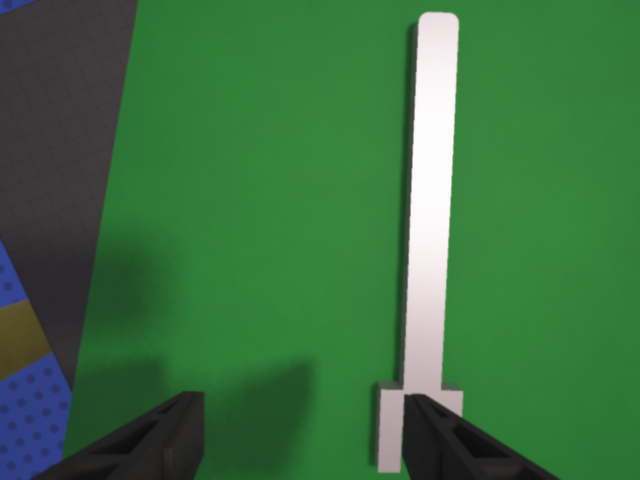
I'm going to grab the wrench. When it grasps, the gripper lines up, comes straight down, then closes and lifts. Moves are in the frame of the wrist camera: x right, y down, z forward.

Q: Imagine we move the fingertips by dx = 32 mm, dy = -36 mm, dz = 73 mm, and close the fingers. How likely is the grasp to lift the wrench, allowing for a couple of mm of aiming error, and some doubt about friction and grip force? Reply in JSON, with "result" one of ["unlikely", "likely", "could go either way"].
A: {"result": "could go either way"}

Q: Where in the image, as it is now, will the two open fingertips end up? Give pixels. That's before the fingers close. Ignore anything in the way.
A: (324, 267) and (443, 269)

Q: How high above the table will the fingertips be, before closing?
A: 4 mm
